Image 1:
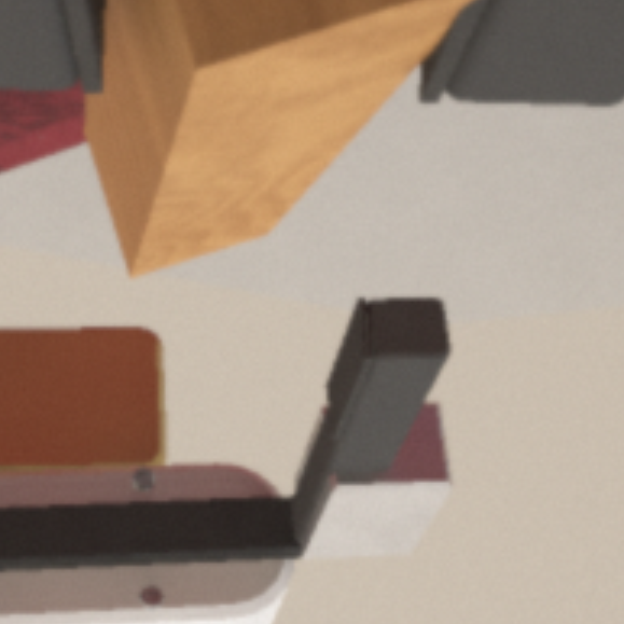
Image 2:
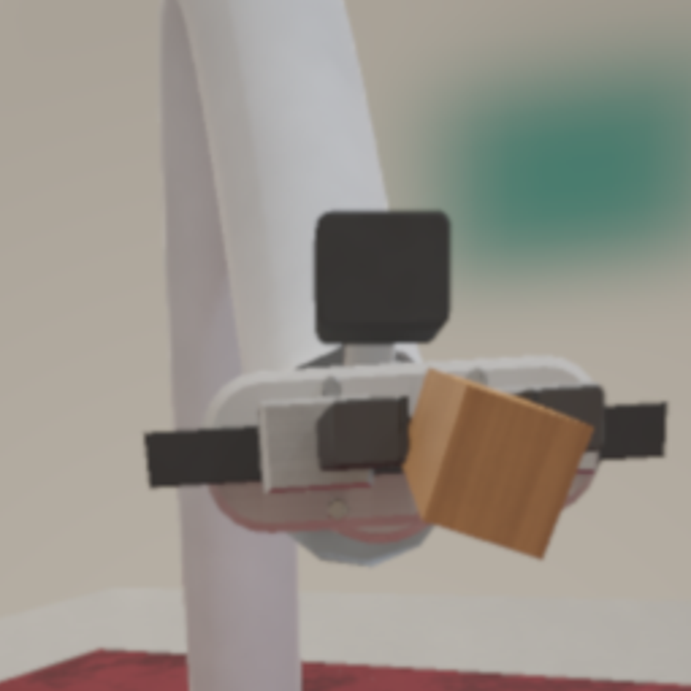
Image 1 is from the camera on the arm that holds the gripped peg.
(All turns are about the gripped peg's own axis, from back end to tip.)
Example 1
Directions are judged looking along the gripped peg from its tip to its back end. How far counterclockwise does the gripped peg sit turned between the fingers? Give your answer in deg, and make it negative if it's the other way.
-20
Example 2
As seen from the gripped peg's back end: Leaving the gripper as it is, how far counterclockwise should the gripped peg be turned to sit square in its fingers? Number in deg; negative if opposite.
-20
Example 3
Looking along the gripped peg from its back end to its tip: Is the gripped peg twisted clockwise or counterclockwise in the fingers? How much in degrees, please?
counterclockwise, 20°
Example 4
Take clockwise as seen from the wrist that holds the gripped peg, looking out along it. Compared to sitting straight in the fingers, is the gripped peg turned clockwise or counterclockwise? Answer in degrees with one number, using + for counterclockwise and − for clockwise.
20
